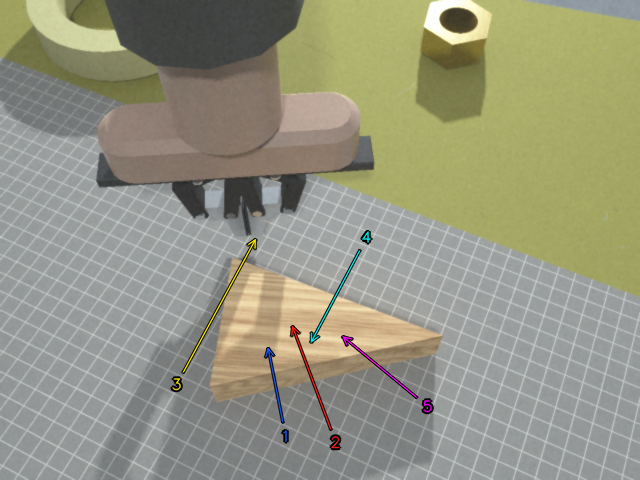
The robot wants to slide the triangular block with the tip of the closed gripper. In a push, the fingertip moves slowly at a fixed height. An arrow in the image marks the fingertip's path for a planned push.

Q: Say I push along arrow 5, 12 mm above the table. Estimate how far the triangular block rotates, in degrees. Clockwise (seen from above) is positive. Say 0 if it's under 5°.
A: -17
